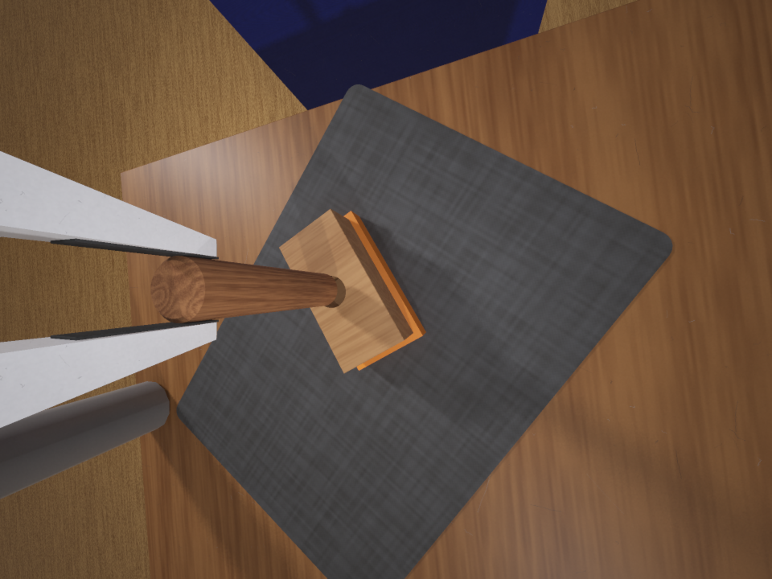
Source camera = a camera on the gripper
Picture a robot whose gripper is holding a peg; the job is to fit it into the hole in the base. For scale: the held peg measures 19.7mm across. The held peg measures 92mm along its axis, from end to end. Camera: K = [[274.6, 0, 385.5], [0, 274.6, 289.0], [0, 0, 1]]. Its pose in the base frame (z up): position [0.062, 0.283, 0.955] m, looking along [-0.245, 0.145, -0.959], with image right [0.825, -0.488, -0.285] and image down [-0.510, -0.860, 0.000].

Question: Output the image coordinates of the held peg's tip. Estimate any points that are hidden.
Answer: (323, 289)

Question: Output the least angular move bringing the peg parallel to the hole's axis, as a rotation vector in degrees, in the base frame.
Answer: [-1, -2, 0]

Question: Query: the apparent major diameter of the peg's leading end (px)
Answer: 27 px

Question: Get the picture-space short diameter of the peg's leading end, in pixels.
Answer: 25 px

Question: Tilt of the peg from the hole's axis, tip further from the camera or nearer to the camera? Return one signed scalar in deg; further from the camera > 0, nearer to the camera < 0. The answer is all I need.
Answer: 2.3

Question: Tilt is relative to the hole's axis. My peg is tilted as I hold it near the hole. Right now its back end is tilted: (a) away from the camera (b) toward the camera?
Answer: b

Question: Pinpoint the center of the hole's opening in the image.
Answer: (331, 292)

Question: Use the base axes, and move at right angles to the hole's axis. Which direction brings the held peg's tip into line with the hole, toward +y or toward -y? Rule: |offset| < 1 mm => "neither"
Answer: -y

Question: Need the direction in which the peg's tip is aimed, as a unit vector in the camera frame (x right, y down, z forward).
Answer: [0.25, 0.00, 0.97]

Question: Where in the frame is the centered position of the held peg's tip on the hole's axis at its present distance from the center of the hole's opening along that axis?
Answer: (325, 292)

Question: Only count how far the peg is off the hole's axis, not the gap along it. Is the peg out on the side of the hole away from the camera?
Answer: Yes

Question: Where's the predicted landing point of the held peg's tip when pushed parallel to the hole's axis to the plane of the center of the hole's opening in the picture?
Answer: (329, 289)

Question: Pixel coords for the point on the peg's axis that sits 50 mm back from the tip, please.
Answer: (269, 289)

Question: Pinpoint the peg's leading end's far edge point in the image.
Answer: (311, 289)

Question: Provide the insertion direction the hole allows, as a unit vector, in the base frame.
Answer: [0.00, 0.00, -1.00]
